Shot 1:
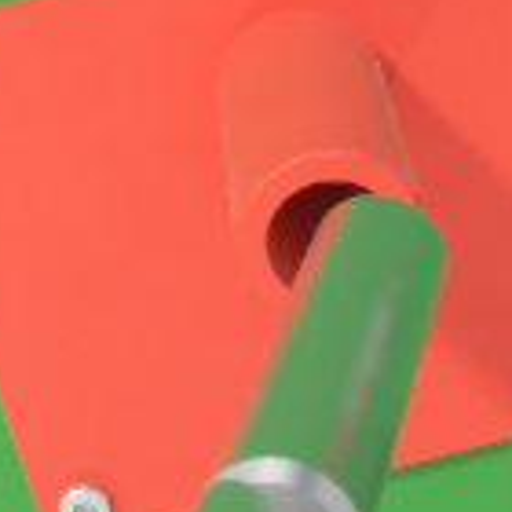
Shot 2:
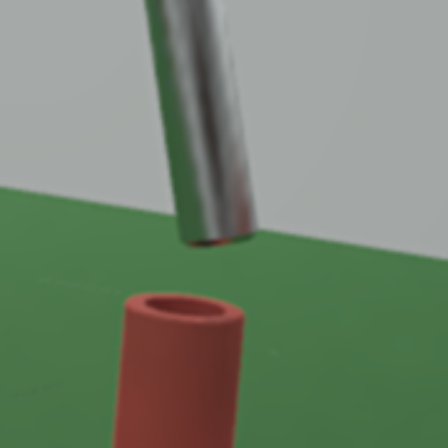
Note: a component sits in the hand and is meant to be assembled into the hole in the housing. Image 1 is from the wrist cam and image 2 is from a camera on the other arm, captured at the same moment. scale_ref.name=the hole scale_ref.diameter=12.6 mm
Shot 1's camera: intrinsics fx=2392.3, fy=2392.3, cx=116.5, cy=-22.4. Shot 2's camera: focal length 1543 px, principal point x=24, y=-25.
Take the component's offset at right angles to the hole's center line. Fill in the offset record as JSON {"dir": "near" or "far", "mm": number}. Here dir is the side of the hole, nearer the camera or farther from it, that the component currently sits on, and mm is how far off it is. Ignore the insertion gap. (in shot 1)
{"dir": "near", "mm": 3}
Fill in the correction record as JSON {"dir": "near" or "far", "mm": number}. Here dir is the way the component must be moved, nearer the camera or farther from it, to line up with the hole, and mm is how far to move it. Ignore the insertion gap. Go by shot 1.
{"dir": "far", "mm": 3}
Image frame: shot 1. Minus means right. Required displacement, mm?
4 mm
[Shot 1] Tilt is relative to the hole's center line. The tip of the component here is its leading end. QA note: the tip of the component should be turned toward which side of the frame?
Left
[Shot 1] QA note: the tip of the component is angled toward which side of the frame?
Right
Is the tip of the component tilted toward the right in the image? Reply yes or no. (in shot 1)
yes
